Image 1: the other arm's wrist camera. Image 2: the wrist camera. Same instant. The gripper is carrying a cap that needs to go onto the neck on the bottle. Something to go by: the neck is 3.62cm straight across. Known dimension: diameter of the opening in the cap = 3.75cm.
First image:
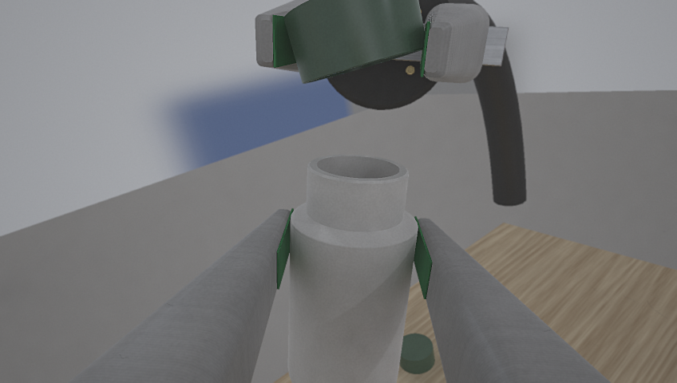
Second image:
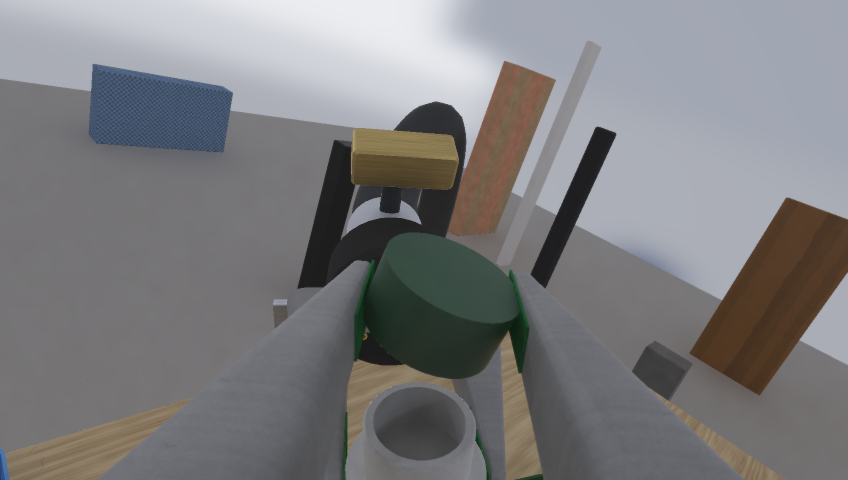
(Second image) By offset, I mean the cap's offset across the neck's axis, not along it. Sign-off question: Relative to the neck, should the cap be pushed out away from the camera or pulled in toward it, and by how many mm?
In toward the camera, 3.9 mm
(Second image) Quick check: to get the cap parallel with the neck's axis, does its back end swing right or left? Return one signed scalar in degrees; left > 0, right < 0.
+19
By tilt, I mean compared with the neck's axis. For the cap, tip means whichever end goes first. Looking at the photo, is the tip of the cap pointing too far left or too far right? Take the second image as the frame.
It's pointing too far left.
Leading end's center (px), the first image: (363, 66)
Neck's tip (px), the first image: (358, 166)
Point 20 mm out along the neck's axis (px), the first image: (362, 109)
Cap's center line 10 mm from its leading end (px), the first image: (355, 34)
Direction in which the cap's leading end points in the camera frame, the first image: [0.26, 0.93, 0.26]
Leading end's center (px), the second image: (427, 326)
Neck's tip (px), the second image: (419, 420)
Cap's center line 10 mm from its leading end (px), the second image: (440, 300)
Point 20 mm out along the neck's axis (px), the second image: (423, 372)
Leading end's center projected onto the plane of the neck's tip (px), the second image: (420, 411)
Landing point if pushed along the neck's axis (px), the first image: (356, 168)
